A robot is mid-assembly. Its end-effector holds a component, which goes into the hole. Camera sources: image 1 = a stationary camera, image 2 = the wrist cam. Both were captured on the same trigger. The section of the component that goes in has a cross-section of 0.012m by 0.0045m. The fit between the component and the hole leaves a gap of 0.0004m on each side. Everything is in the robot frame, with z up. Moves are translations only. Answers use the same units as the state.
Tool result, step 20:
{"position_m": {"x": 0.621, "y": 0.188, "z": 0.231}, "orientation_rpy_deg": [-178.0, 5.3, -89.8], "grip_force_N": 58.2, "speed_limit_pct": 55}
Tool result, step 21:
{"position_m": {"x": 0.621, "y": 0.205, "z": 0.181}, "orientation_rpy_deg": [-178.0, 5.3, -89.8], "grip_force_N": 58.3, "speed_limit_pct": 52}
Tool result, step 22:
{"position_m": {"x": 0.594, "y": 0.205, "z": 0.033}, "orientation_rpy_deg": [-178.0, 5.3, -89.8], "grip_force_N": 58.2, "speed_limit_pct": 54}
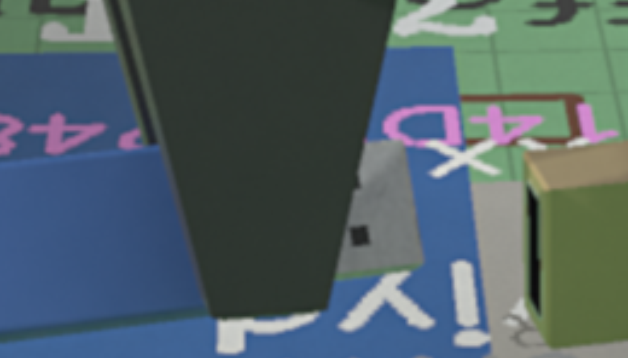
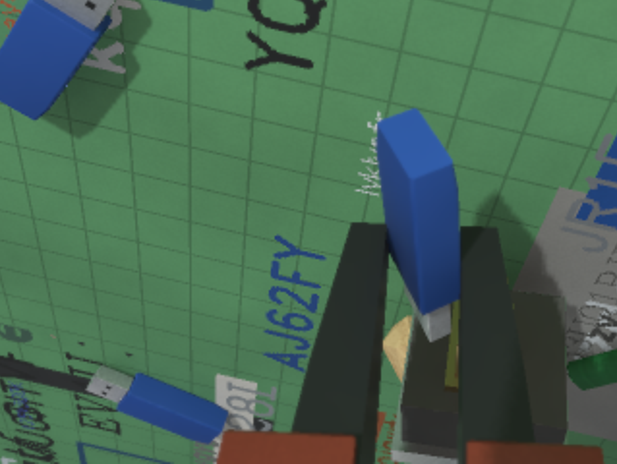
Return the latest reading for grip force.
58.2 N
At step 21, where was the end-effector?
{"x": 0.621, "y": 0.205, "z": 0.181}
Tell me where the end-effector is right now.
{"x": 0.594, "y": 0.205, "z": 0.033}
